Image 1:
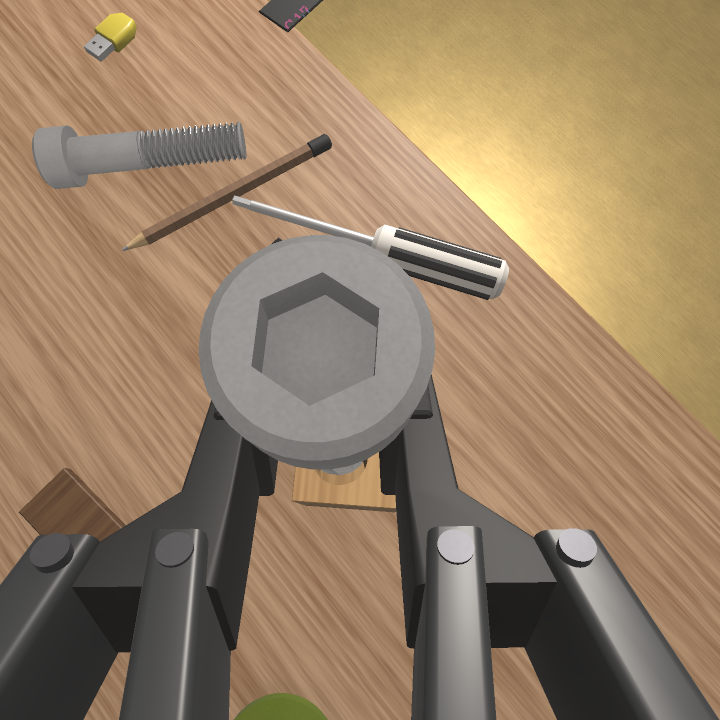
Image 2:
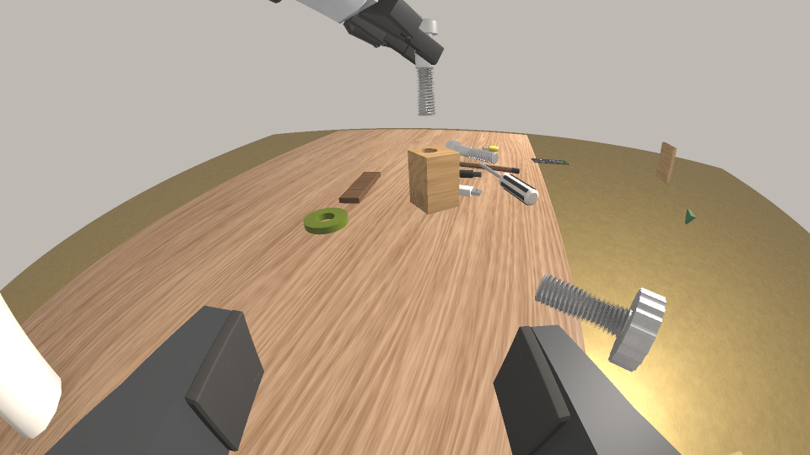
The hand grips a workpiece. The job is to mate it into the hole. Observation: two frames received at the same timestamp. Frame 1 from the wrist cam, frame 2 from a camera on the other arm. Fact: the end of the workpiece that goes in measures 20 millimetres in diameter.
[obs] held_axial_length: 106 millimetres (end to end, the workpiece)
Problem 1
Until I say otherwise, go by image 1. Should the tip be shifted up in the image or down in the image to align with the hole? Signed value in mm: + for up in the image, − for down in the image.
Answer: 0.4
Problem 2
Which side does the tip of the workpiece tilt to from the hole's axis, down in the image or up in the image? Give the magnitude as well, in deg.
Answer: 0°
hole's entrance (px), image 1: (339, 456)
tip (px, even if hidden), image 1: (337, 442)
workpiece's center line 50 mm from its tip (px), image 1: (331, 413)
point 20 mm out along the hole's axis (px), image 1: (338, 449)
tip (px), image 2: (426, 115)
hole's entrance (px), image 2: (428, 150)
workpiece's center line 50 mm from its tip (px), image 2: (424, 70)
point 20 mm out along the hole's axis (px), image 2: (427, 133)
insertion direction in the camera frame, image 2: [0.05, 0.88, 0.48]
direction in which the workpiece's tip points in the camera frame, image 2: [0.05, 0.88, 0.48]
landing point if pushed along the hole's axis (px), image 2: (428, 150)
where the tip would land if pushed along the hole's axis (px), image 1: (340, 457)
